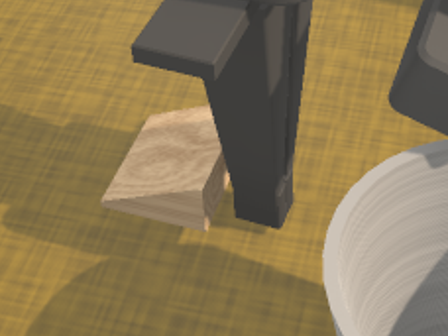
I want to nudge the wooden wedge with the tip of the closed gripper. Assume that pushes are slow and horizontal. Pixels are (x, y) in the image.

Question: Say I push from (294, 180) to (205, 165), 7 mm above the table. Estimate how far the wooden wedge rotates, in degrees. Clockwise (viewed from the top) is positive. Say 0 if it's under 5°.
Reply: 0
